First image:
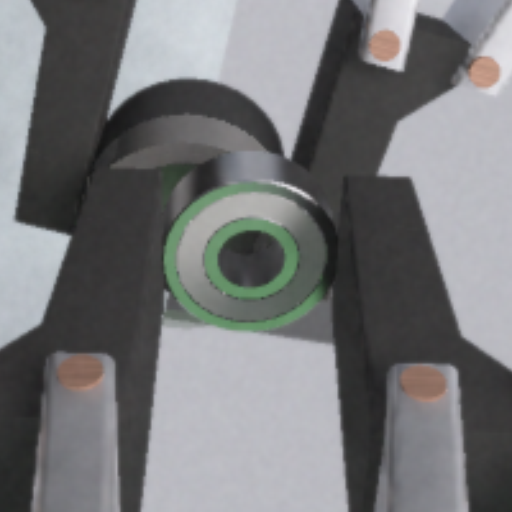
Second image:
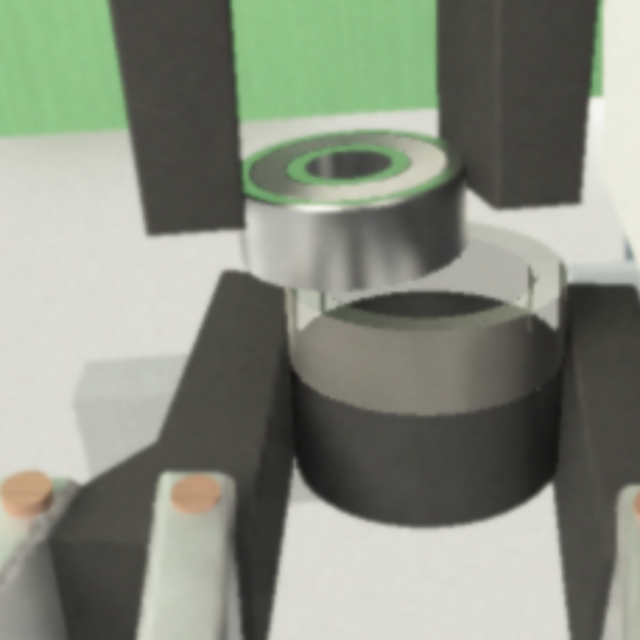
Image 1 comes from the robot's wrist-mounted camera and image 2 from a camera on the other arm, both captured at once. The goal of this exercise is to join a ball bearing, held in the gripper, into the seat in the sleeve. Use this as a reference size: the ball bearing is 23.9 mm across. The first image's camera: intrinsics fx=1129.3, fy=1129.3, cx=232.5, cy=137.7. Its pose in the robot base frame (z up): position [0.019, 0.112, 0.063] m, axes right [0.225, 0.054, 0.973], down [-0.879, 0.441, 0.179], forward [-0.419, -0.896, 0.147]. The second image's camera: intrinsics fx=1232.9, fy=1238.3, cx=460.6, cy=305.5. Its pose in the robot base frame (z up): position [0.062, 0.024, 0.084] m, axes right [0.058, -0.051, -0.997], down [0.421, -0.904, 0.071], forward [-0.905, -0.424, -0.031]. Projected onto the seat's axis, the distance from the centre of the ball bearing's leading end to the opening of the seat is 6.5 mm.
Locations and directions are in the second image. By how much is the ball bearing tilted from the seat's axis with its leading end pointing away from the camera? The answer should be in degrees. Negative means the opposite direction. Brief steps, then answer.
If it were straight, the ball bearing would be seen about 68° from end-on
It's seen about 68° from end-on
Its tail end leans 68 - 68 = 0°
Answer: 0
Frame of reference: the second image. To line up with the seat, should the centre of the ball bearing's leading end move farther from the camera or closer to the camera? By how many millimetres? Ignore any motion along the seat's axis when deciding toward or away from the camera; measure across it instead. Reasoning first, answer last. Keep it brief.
The second image: leading end at [355, 243], seat at [426, 269]
The first image: leading end at [247, 226], seat at [184, 239]
Let g be the gap along the axis, d the offset away from the second image's camera, and s the offset to the right in the second image
s ≈ -7.6 mm
In the second image it looks 2.8 mm out along the axis: 0.92 g + 0.39 d + 0.01 s = 2.8
In the first image it looks -2.4 mm out along the axis: 0.51 g + 0.85 d - 0.12 s = -2.4
Solving: g = 6.4 mm, d = -7.7 mm
Answer: farther, 7.7 mm
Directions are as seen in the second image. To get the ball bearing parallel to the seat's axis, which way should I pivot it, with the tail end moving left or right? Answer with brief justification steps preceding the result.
Leading end at [355, 243]
10 mm back along its center line: [347, 151]
If it were straight, that would be at [352, 151]
The difference has a component of 5.3 px left
At about 9.9 px/mm, that's 5.3 / 9.9 = 0.5 mm
Its tail end leans asin(0.5 / 10) = 3° that way, so its leading end points right
Answer: right
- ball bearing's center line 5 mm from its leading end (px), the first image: [249, 245]
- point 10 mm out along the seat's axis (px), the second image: [425, 185]
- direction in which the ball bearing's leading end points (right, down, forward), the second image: [0.05, 0.90, 0.43]
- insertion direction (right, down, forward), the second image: [0.00, 0.91, 0.42]
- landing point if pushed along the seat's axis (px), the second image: [357, 299]
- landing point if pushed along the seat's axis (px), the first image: [246, 204]
